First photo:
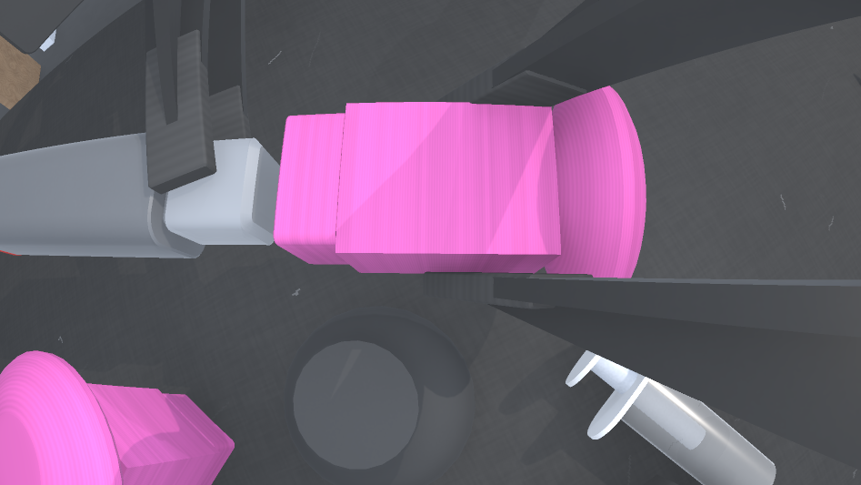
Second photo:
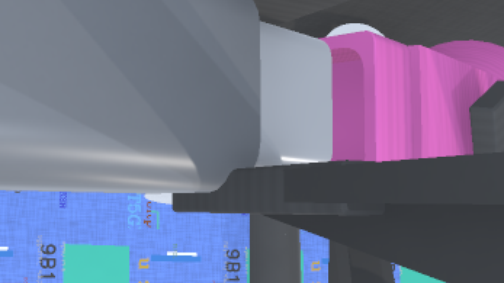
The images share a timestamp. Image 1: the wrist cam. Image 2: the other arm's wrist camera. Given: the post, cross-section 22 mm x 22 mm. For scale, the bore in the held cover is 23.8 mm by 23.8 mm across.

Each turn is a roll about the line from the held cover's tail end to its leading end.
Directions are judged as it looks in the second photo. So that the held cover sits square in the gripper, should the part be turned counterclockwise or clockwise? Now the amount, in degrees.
9° clockwise
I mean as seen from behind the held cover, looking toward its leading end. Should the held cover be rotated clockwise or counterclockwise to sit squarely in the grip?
Counterclockwise
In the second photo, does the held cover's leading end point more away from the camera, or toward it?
Toward
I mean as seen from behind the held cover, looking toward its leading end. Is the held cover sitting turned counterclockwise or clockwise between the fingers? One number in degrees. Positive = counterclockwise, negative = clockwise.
-9
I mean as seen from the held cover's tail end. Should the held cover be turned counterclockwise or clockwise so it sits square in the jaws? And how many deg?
9° counterclockwise
